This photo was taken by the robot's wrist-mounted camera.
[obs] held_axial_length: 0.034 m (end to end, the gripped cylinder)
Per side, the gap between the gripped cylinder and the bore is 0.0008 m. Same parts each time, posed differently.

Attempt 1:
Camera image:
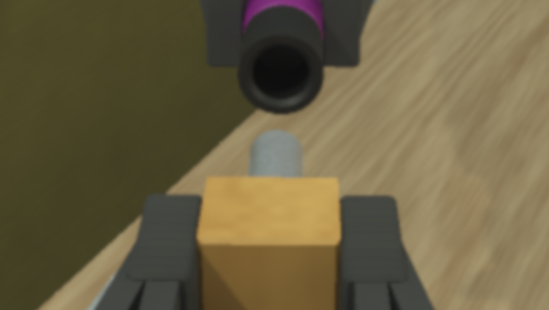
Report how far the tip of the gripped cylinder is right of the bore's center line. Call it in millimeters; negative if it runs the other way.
0.0
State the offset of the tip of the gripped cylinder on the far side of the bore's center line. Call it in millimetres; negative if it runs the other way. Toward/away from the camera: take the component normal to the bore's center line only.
0.0
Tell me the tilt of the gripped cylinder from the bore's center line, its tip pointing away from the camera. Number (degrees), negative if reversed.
0
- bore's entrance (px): (280, 75)
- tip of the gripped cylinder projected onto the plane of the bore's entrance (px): (280, 75)
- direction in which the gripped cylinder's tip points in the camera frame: [0.01, -0.36, 0.93]

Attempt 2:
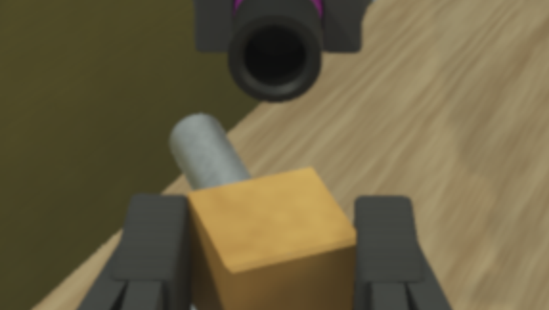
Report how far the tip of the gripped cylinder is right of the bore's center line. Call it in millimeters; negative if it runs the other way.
-9.0
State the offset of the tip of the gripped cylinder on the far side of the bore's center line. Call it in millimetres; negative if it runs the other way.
+6.4
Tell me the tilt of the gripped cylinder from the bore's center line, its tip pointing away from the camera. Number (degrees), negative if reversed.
-6
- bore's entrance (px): (274, 59)
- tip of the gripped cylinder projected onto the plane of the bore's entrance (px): (203, 94)
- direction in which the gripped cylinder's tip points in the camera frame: [-0.37, -0.46, 0.81]

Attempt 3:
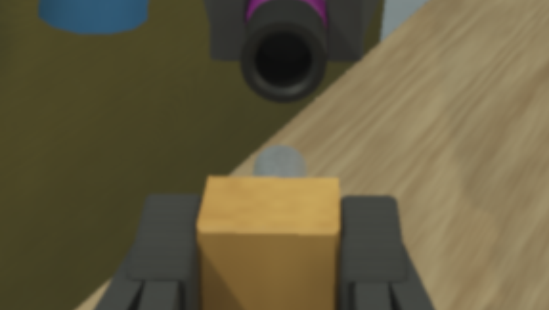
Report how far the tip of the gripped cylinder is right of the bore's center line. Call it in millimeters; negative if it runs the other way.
+0.6
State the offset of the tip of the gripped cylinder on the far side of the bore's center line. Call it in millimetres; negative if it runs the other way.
+5.2
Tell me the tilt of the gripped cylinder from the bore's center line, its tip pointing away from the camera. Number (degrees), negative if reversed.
+3
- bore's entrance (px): (283, 62)
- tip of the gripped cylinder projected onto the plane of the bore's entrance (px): (285, 95)
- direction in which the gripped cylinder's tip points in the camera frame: [0.02, -0.27, 0.96]

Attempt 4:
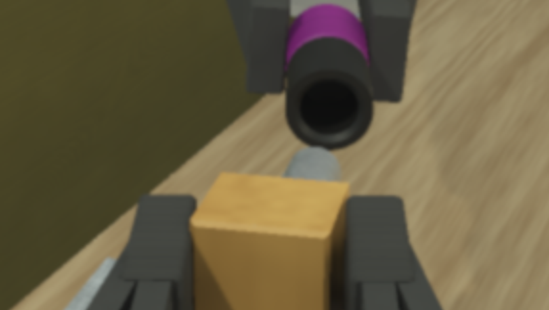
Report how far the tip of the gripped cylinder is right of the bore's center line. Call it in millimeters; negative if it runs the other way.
-2.1
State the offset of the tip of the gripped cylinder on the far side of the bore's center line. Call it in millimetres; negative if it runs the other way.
-0.3
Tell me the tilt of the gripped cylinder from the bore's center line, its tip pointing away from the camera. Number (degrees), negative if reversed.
+6
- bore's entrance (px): (329, 110)
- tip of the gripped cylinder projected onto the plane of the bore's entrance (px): (314, 109)
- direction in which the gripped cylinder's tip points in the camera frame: [0.19, -0.26, 0.95]

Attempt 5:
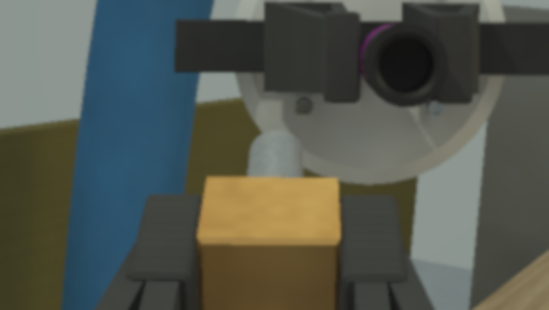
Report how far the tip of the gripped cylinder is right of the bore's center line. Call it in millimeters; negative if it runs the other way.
-19.0
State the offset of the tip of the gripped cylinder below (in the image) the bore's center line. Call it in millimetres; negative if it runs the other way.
+10.3
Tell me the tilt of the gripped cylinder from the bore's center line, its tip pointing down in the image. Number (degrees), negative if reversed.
-21
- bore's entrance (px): (406, 65)
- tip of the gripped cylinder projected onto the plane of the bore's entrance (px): (283, 132)
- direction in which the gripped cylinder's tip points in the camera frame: [0.01, -0.36, 0.93]

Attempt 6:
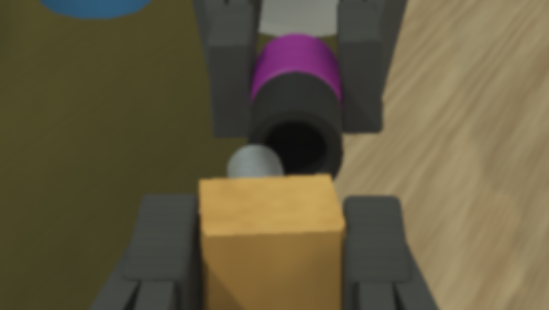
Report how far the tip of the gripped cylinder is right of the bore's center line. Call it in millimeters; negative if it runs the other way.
-5.2
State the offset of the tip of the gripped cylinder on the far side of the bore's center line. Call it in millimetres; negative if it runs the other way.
+0.9
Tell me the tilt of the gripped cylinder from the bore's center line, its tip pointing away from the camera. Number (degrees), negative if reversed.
+6
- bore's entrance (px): (295, 154)
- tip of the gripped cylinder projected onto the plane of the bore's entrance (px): (255, 158)
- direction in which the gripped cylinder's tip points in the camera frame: [-0.10, -0.27, 0.96]

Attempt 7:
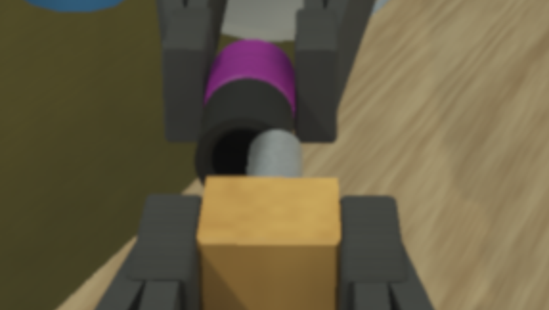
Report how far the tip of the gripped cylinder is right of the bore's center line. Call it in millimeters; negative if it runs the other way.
+4.1
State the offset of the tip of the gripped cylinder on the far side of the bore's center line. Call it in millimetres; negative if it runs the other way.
-2.0
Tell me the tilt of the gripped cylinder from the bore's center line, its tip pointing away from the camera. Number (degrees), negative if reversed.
0
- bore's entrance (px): (243, 162)
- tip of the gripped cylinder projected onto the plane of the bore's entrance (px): (276, 151)
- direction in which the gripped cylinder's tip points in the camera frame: [0.01, -0.36, 0.93]

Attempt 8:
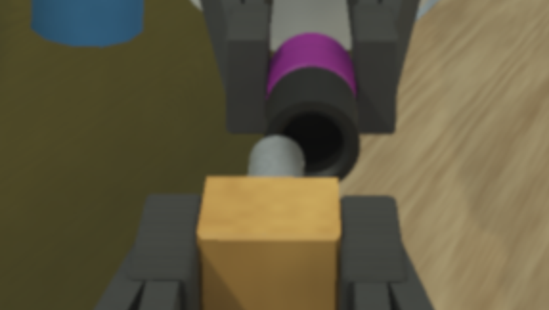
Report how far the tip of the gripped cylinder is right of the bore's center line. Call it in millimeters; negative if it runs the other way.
-4.5
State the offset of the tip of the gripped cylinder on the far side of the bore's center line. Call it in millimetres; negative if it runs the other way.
+0.3
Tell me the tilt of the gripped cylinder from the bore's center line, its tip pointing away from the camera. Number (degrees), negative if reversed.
0
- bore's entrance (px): (311, 146)
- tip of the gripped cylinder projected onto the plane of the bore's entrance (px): (277, 147)
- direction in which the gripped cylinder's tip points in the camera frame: [0.01, -0.32, 0.95]
